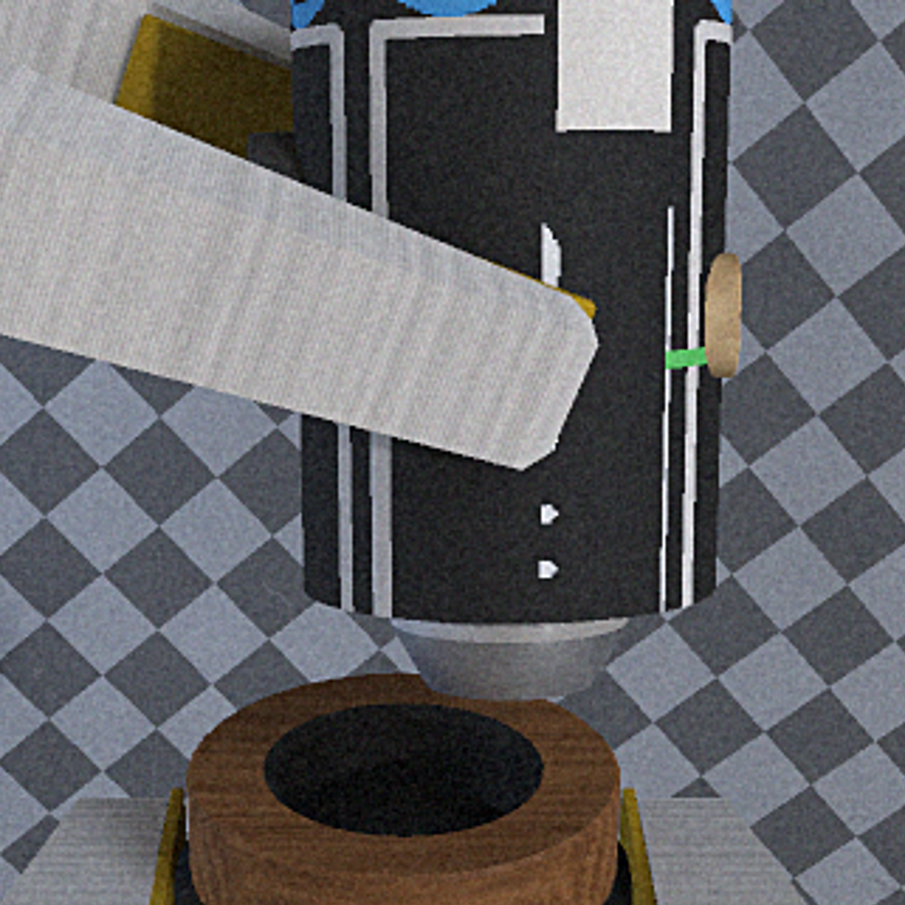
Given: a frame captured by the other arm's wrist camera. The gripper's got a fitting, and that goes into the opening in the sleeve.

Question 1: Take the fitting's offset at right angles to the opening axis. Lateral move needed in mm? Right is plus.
-8 mm
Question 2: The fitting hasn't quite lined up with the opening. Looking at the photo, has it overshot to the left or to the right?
It has overshot to the right.
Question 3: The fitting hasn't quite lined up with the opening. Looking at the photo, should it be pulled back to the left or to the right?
It should be pulled back to the left.
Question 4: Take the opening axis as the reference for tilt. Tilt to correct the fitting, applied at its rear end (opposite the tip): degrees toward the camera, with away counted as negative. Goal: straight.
14°
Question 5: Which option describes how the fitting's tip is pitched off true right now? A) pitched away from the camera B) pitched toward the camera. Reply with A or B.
B
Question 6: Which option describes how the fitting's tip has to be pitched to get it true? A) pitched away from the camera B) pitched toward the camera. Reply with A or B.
A
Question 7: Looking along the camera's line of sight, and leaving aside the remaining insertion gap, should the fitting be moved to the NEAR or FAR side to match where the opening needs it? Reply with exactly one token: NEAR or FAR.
FAR
